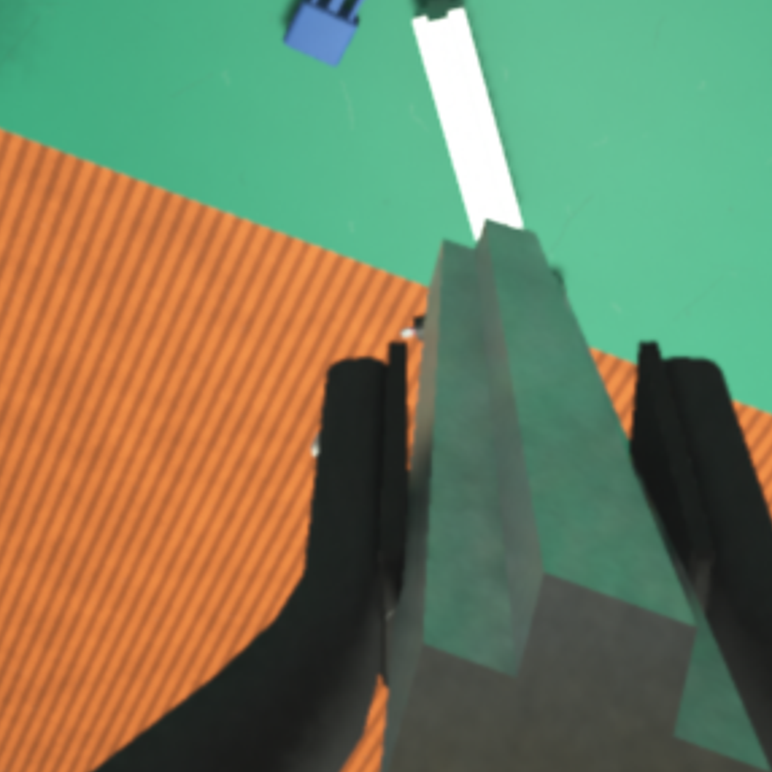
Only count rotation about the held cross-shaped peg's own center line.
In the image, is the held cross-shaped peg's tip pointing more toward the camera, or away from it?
away
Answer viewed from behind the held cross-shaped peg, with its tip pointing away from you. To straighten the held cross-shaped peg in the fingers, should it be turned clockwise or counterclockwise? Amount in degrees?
counterclockwise, 17.2 degrees
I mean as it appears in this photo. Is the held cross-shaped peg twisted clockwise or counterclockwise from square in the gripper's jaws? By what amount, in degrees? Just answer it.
clockwise, 17.2 degrees
